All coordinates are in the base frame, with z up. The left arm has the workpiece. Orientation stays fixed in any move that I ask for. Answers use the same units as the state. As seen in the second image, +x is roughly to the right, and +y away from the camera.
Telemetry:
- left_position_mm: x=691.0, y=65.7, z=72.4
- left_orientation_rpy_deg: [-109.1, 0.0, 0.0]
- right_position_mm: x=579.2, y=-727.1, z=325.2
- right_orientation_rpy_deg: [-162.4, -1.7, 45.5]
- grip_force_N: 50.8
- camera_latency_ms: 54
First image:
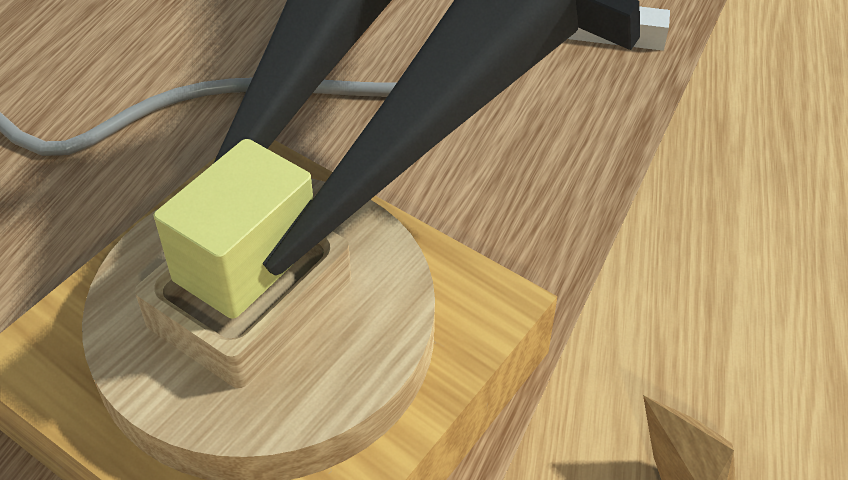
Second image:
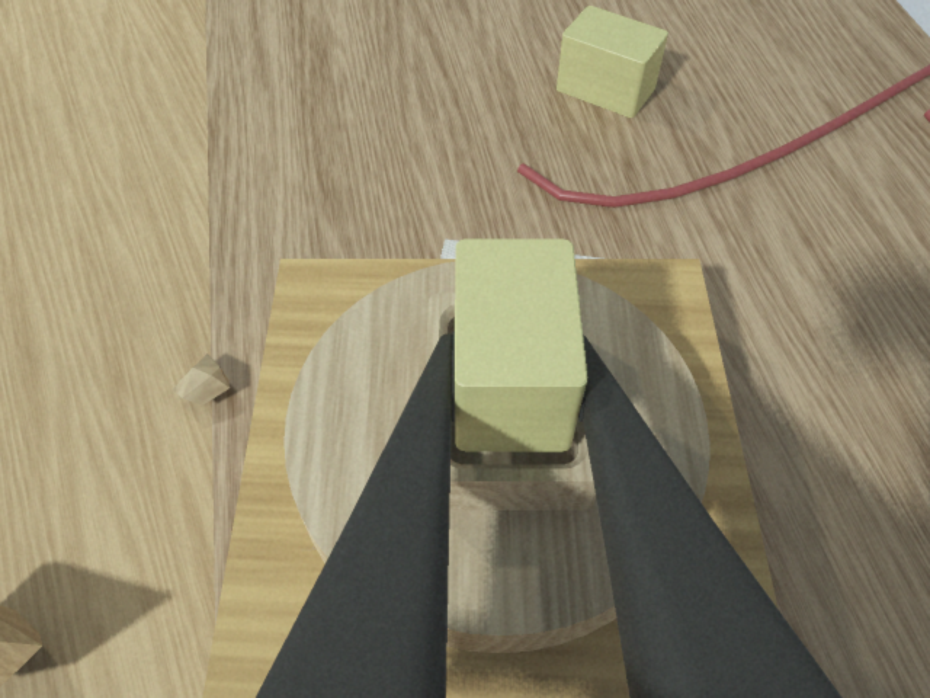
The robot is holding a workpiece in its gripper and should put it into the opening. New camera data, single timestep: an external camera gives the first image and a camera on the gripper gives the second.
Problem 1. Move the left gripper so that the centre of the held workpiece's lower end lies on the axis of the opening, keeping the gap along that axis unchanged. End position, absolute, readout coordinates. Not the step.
x=691.0, y=67.0, z=72.4
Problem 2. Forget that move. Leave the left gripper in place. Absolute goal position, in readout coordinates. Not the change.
x=691.0, y=65.7, z=72.4
